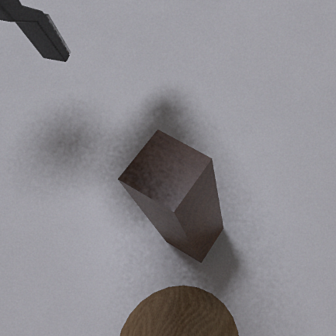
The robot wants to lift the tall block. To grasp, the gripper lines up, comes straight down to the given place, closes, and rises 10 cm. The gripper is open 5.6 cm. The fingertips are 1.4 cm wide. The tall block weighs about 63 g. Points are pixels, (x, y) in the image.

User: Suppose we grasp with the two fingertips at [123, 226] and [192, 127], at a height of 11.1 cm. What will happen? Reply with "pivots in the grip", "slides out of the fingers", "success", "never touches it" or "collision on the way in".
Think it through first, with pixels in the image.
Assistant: Way in: clear.
Between the pads: nothing. They close 0.2 cm short of it.
Answer: never touches it
